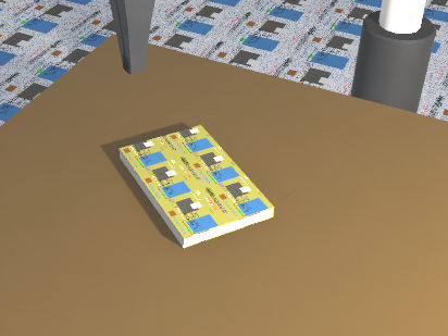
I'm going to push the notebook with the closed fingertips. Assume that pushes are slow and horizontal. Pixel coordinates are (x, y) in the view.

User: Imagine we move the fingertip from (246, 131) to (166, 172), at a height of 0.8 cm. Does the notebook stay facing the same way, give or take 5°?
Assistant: No
